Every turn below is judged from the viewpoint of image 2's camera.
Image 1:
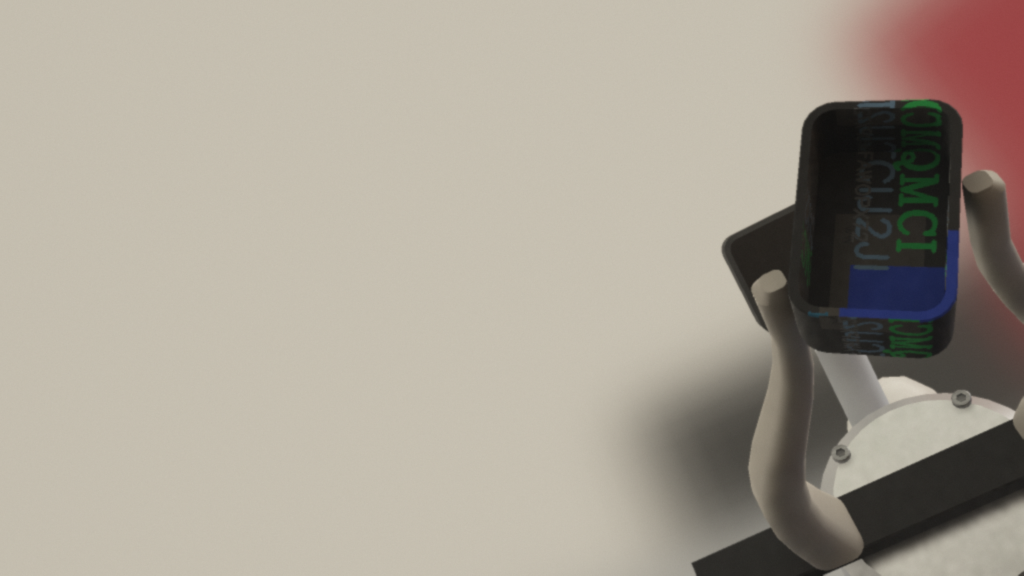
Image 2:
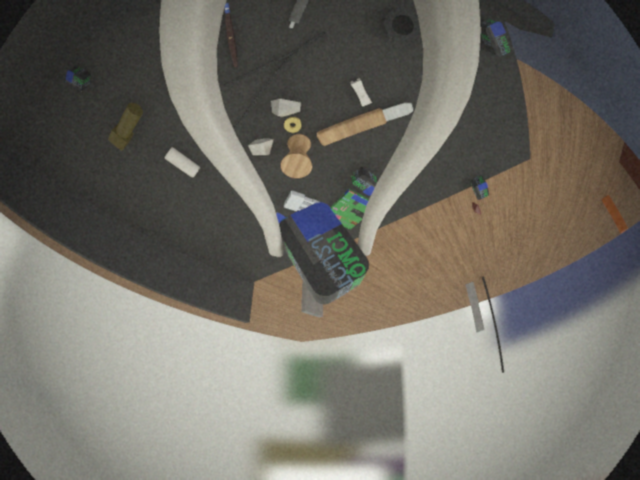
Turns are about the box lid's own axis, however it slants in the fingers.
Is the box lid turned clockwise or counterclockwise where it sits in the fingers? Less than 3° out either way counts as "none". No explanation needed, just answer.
counterclockwise
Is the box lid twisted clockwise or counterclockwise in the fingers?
counterclockwise
